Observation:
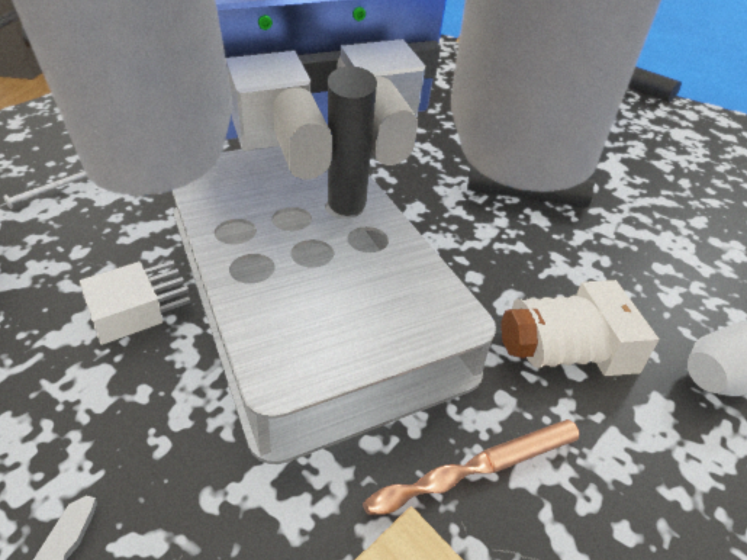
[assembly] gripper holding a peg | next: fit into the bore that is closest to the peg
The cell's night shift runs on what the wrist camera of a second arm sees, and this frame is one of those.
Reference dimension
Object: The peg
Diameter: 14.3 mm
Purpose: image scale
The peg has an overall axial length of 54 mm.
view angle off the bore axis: 54.8°
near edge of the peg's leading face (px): (346, 215)
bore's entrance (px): (344, 207)
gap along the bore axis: 4.7 mm
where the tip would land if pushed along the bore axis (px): (346, 211)
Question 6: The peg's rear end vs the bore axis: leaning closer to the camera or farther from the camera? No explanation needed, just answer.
closer
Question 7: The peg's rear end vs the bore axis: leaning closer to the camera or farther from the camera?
closer
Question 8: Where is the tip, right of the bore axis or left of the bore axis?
right
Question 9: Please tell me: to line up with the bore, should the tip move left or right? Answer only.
left
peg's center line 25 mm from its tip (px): (349, 152)
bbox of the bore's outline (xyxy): [324, 196, 363, 218]
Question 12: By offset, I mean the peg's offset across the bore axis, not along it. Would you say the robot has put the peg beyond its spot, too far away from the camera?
No
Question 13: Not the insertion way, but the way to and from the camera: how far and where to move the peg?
2.4 mm farther from the camera
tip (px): (347, 200)
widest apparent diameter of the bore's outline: 39 px
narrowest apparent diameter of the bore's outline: 22 px
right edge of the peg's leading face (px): (366, 201)
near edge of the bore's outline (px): (343, 218)
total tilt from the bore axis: 16.2°
